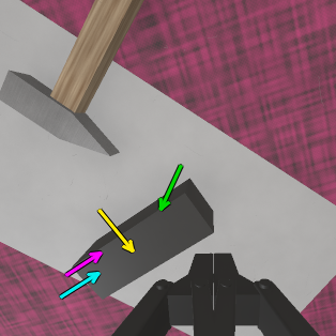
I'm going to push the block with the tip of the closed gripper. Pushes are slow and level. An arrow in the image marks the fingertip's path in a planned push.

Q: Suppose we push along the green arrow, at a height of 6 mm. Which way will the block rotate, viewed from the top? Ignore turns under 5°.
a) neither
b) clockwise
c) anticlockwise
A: b
